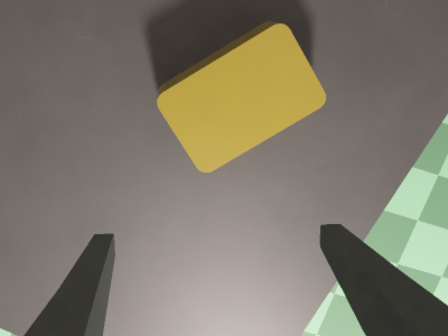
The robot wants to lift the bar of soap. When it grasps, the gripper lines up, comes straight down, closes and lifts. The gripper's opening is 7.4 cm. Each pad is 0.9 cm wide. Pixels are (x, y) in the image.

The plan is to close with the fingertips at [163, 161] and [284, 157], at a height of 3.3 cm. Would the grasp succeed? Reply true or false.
false
